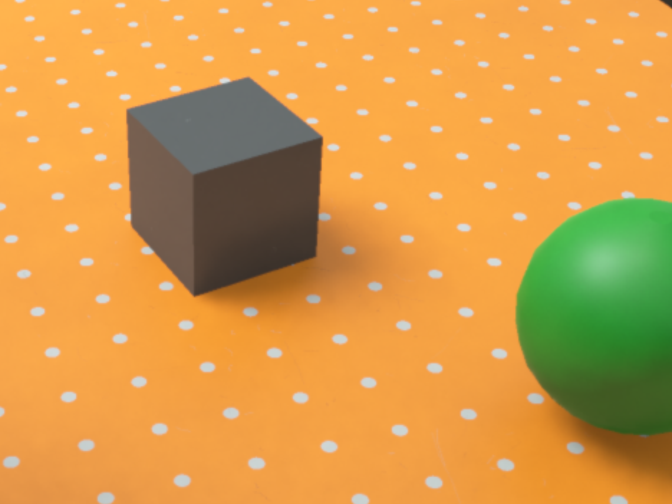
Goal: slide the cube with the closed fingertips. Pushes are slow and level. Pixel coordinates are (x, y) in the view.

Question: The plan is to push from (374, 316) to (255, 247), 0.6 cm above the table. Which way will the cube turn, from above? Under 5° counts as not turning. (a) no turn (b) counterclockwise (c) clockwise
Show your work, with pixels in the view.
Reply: In the view, it goes mostly left.
The center of mass is at (222, 183). Projected to the push's height, it's at (222, 228).
The push's line passes through the center of mass.
Pushing left, through the center of mass, slides it with almost no turn.
Answer: a
